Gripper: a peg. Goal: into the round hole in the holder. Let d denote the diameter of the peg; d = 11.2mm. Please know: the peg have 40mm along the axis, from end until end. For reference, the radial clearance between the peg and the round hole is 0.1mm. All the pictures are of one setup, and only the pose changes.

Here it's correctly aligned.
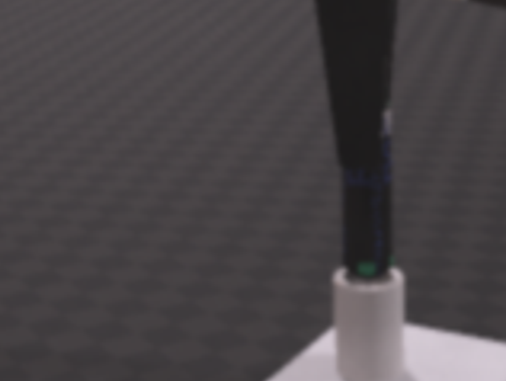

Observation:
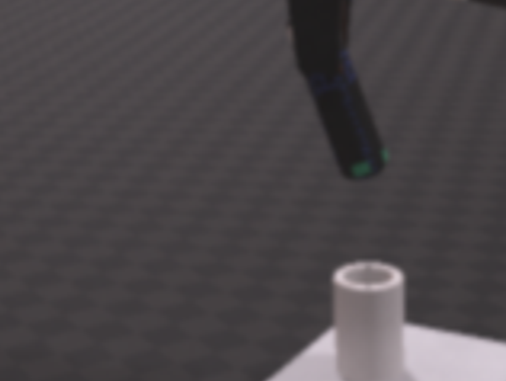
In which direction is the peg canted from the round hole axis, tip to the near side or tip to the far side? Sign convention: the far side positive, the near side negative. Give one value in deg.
-1
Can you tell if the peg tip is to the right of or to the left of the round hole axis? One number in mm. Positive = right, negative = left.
0.3
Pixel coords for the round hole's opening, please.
[368, 275]
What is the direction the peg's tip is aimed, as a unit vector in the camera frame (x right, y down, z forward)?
[0.36, 0.93, 0.07]
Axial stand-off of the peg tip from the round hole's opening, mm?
21.9 mm

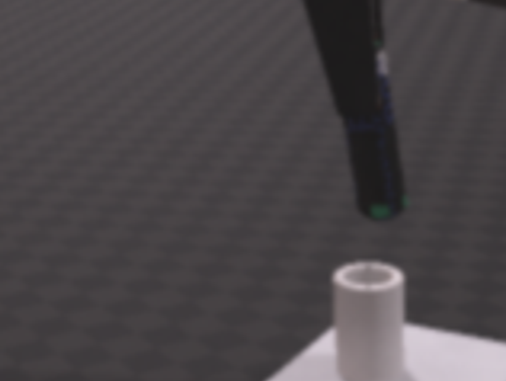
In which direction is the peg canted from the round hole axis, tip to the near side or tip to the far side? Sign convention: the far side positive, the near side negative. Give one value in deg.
5
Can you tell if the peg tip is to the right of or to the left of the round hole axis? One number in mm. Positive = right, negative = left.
3.6
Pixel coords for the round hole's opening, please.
[368, 275]
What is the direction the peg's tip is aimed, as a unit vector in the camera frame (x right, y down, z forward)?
[0.17, 0.97, 0.20]
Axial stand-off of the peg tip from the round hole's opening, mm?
14.8 mm

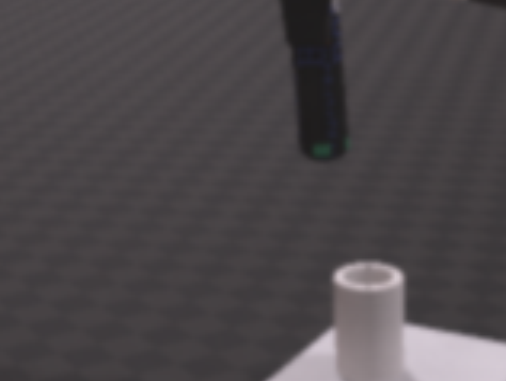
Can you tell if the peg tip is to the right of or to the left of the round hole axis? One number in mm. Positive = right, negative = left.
-9.0
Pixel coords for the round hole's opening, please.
[368, 275]
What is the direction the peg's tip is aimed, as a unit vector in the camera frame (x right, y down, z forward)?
[0.09, 0.99, 0.12]
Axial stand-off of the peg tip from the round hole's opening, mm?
27.4 mm

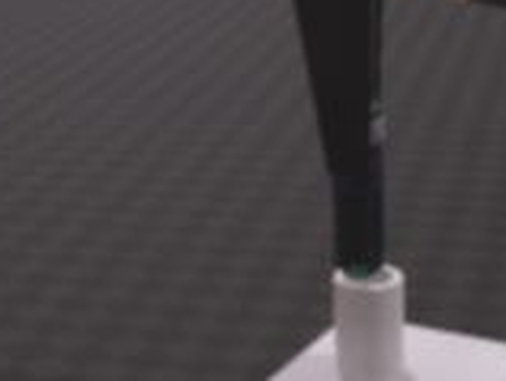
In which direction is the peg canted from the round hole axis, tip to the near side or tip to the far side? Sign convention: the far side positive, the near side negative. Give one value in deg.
11
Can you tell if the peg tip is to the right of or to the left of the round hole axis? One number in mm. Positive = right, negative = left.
-1.8
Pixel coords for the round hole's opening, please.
[368, 275]
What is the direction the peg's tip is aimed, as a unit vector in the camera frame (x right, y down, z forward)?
[0.05, 0.95, 0.30]
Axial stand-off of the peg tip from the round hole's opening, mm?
3.5 mm

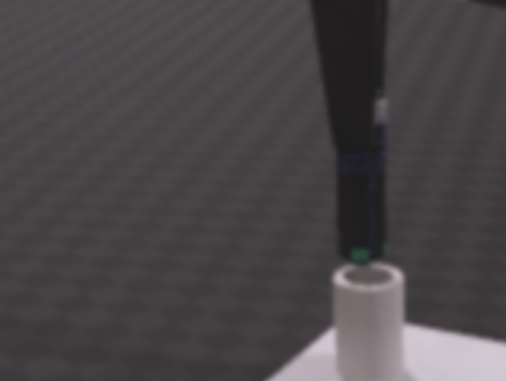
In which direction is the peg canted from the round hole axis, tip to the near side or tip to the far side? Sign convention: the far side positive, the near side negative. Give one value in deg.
0
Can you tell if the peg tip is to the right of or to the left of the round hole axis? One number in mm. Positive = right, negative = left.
-1.2
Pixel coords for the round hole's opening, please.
[368, 275]
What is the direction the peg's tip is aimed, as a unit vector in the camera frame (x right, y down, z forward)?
[0.02, 0.99, 0.12]
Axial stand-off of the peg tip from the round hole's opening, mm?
1.9 mm

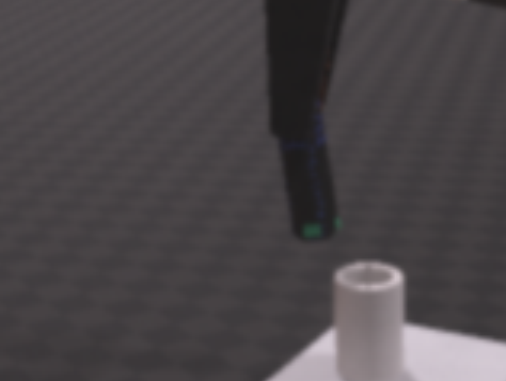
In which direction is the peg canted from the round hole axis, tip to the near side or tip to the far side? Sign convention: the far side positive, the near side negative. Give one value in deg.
-7
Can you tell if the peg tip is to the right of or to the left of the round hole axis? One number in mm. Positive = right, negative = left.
-11.2
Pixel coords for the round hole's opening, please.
[368, 275]
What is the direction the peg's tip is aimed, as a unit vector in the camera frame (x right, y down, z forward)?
[0.16, 0.99, -0.02]
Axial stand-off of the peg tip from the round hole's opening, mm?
4.5 mm

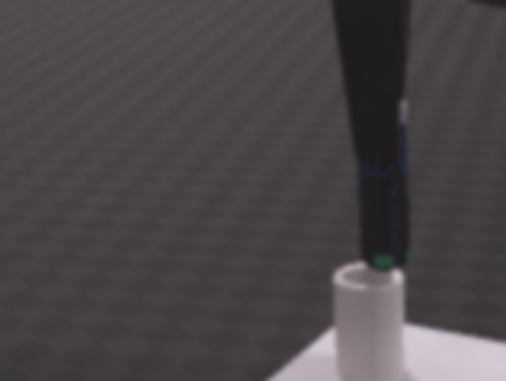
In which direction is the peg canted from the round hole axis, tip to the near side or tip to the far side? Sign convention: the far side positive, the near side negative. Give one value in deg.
0
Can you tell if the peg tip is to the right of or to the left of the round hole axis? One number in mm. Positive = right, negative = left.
3.8
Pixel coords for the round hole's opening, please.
[368, 275]
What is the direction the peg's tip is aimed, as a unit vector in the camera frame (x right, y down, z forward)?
[0.04, 0.99, 0.12]
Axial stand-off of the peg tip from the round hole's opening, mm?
3.3 mm
